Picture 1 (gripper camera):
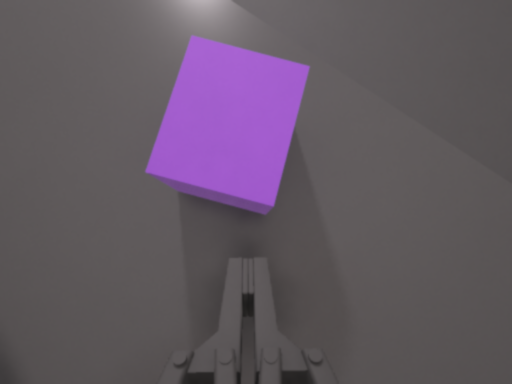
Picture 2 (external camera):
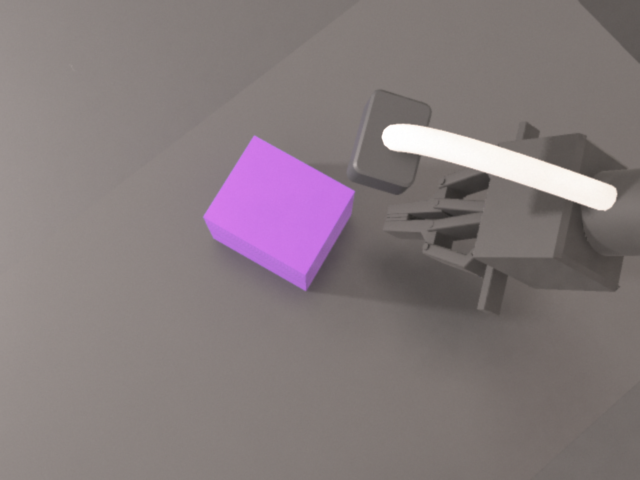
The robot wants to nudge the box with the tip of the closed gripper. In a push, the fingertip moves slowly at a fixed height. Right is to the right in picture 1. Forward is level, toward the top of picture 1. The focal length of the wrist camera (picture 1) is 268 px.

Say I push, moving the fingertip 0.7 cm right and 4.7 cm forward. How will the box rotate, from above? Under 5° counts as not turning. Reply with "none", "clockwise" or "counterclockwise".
counterclockwise

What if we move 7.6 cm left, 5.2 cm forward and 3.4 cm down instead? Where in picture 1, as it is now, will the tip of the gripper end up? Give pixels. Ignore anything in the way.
[132, 181]

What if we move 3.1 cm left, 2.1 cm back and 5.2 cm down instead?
[202, 290]
